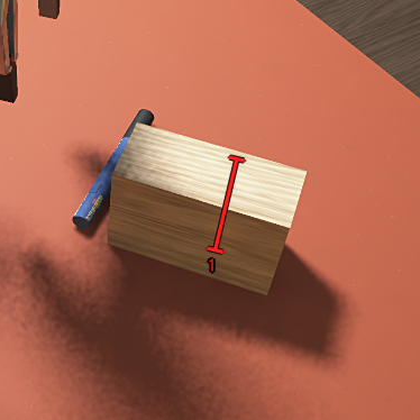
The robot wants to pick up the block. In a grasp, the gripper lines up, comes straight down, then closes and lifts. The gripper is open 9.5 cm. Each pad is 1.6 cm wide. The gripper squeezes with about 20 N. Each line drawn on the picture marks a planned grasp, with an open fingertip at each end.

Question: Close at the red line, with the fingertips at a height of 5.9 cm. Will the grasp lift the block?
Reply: Yes
